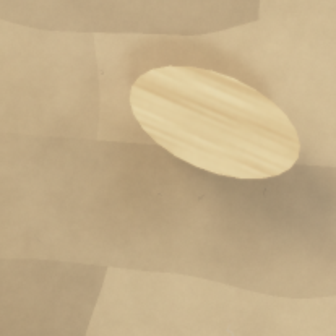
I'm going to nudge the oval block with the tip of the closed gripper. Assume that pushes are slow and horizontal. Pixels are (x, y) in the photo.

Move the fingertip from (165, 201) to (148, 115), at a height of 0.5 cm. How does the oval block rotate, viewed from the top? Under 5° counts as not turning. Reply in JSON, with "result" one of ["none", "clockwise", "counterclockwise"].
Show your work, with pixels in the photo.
In the photo, it goes mostly up.
The center of mass is at (213, 122).
The push's line passes left of the center of mass.
Pushing up, left of the center of mass, turns it clockwise.
Answer: {"result": "clockwise"}
